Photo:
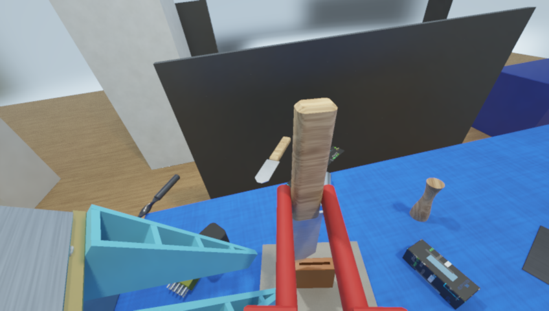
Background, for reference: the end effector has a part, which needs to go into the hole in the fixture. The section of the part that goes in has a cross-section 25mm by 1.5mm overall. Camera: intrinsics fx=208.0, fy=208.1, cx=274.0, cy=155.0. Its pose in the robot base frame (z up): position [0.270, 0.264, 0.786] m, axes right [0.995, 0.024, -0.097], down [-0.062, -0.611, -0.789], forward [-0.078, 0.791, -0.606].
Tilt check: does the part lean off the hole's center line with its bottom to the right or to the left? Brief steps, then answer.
Bottom at [299, 259]
50 mm back along its center line: [303, 222]
If it were straight, that would be at [297, 222]
The difference has a component of 5.5 px to the right
At about 1.5 px/mm, that's 5.5 / 1.5 = 3.7 mm
Its upper end leans asin(3.7 / 50) = 4° that way, so its bottom points to the left
Answer: Left
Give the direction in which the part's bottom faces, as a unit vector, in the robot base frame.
[-0.07, 0.00, -1.00]
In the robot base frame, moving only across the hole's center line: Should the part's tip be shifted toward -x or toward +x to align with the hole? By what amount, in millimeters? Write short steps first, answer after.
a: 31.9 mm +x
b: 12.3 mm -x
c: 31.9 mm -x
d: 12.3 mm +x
Move to the right ≈ 12.2 mm, along [1.00, -0.10, 0.00]
Move further from the camera ≈ 1.4 mm, along [0.10, 1.00, 0.00]
x: 12.2 × 1.0 + 1.4 × 0.1 = 12.3 mm
Answer: d
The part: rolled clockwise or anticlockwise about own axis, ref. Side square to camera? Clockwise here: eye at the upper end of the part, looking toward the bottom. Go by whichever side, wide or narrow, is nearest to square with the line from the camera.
Anticlockwise
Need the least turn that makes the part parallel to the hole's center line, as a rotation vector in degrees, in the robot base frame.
[0, -4, 0]
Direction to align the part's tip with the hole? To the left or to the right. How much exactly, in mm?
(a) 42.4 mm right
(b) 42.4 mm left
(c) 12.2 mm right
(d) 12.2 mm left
c
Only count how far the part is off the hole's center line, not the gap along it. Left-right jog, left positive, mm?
-12.2 mm
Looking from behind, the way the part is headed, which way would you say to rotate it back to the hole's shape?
Clockwise.
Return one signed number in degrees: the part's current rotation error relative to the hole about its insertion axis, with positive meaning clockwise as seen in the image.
-11
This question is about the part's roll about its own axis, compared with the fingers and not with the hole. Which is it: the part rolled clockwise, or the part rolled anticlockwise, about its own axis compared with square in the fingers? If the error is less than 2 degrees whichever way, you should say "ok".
Anticlockwise
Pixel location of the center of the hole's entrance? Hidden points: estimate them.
[314, 263]
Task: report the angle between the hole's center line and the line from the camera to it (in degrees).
25
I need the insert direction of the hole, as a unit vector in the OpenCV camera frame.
[0.10, 0.79, 0.61]
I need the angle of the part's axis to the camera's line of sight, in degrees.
26
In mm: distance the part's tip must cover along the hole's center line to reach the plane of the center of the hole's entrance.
8.7 mm
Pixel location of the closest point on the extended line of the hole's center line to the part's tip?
[314, 258]
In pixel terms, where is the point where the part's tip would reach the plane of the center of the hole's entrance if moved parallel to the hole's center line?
[299, 264]
